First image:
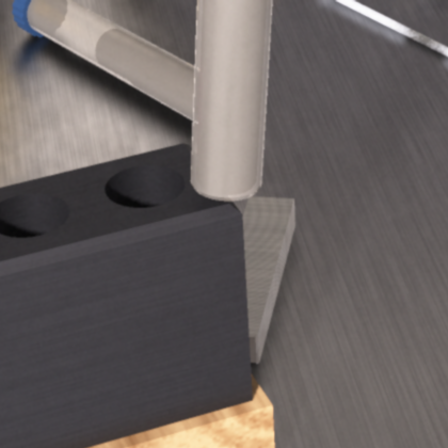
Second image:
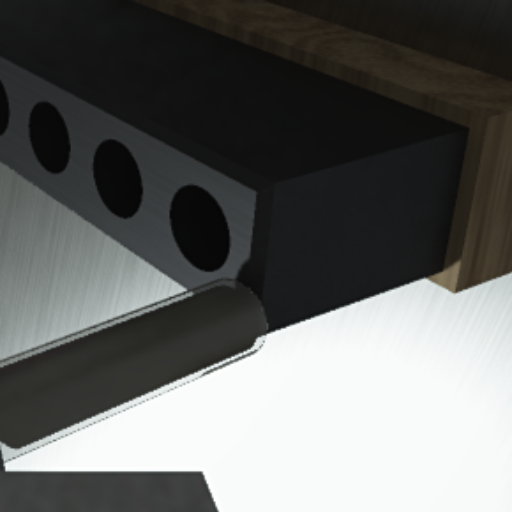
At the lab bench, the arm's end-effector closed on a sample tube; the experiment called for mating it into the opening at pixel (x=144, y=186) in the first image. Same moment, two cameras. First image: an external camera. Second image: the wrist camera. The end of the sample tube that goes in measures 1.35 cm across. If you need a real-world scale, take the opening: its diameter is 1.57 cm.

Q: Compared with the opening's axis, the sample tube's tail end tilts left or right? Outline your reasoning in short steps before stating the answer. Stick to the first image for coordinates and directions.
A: Tip at [225, 186]
30 mm back along its center line: [233, 37]
If it were straight, that would be at [217, 44]
The difference has a component of 16.6 px right
At about 5.53 px/mm, that's 16.6 / 5.53 = 3.0 mm
Its tail end leans asin(3.0 / 30) = 6° that way, so its tip points left
Final answer: right

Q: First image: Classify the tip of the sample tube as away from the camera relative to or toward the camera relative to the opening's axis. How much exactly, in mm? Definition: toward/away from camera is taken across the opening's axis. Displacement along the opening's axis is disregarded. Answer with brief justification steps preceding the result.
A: The first image: tip at [225, 186], opening at [144, 186]
The second image: tip at [237, 315], opening at [198, 228]
Let g be the gap along the axis, d the offset away from the first image's camera, and s the offset to the right in the first image
s ≈ 15.5 mm
In the first image it looks -1.5 mm out along the axis: 0.85 g + 0.52 d - 0.01 s = -1.5
In the second image it looks -1.4 mm out along the axis: 0.8 g - 0.48 d - 0.37 s = -1.4
Solving: g = 2.0 mm, d = -5.8 mm
Final answer: toward, 5.8 mm

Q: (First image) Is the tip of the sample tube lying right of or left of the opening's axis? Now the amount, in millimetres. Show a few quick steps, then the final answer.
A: Tip at [225, 186], opening at [144, 186]
Gap along the axis ≈ 1.9 mm
Pushed straight in, it lands at [226, 195]
Its miss has a component of 80.6 px right
Scale that way ≈ 5.2 px/mm
Offset = 80.6 / 5.2 = 15.5 mm
Final answer: right, 15.5 mm

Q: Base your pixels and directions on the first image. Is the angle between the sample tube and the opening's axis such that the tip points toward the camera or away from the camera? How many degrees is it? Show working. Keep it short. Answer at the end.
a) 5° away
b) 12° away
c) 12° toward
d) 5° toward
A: Tip at [225, 186]
30 mm back along its center line: [233, 37]
If it were straight, that would be at [217, 44]
The difference has a component of 7.1 px away from the camera
At about 2.53 px/mm, that's 7.1 / 2.53 = 2.8 mm
Its tail end leans asin(2.8 / 30) = 5° that way, so its tip points toward the camera
Final answer: d
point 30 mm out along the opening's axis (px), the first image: [131, 46]
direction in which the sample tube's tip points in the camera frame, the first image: [-0.04, 0.87, 0.50]
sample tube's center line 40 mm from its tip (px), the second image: [56, 388]
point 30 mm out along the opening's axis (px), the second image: [54, 270]
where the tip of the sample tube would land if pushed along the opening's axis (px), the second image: [246, 312]

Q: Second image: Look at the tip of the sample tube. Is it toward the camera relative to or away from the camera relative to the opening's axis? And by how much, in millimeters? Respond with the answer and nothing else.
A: toward, 4.1 mm

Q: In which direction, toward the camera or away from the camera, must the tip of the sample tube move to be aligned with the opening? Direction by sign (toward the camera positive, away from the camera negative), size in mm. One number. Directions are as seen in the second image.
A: -4.1
